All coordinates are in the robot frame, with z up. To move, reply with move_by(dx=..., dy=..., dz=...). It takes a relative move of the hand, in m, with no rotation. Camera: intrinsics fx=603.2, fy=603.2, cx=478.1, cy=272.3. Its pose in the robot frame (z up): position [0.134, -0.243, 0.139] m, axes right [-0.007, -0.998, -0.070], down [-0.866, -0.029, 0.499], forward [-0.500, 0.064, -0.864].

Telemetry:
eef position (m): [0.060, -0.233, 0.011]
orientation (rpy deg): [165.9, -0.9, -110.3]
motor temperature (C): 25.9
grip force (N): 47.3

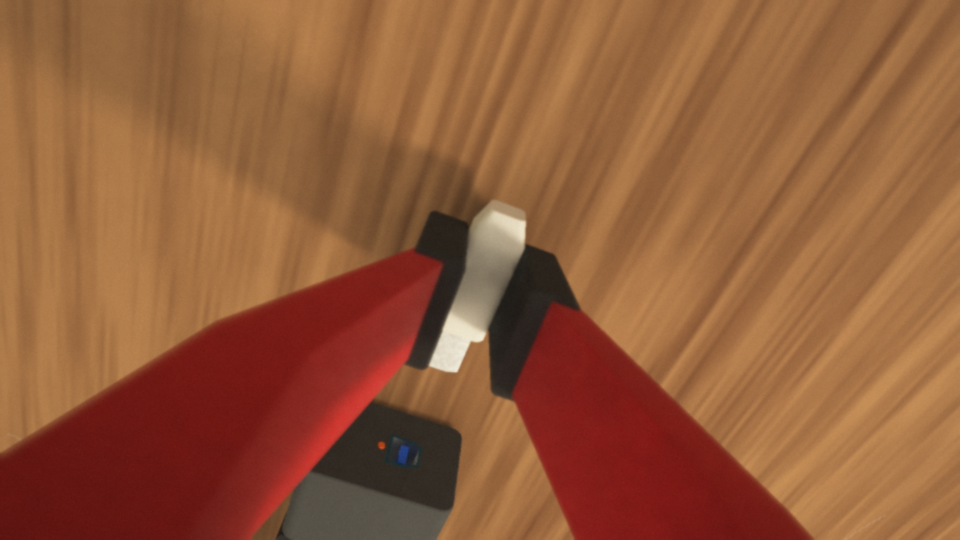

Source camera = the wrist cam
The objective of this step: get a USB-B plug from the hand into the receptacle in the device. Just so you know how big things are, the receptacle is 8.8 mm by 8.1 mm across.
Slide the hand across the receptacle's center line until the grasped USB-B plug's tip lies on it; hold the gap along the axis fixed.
move_by(dx=0.000, dy=0.000, dz=0.000)
